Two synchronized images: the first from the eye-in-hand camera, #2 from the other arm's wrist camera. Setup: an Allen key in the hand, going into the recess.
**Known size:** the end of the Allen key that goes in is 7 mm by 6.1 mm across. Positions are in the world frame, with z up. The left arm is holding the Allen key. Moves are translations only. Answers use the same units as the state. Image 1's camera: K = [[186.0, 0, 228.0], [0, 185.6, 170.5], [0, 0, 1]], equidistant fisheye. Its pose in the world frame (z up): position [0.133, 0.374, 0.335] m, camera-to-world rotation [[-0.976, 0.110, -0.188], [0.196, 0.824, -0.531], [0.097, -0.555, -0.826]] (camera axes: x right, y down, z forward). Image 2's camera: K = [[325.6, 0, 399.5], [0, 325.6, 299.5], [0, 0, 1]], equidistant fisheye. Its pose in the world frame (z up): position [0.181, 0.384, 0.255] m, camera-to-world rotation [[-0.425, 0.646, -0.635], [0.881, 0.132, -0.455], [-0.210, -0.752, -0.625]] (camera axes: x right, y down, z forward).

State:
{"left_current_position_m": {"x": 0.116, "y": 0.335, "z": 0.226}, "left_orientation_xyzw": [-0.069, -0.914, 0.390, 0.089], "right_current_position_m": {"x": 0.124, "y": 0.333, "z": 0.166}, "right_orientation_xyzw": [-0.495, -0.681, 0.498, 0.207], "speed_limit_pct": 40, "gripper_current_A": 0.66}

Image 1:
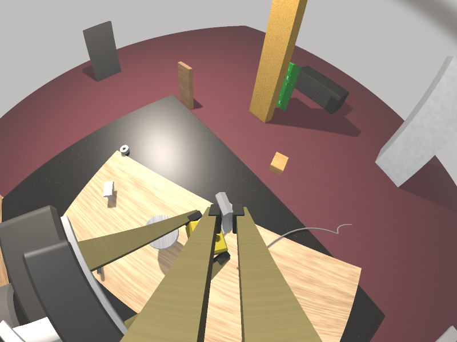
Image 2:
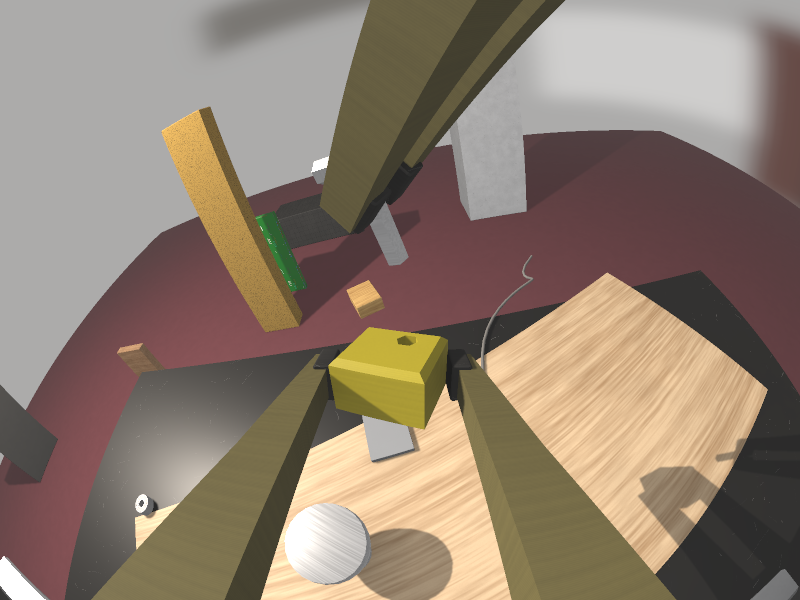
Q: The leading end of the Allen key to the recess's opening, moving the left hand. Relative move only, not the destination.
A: {"x": 0.006, "y": 0.000, "z": -0.028}
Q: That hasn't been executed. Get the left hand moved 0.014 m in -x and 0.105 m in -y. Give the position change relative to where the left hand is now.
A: {"x": -0.014, "y": -0.105, "z": 0.000}
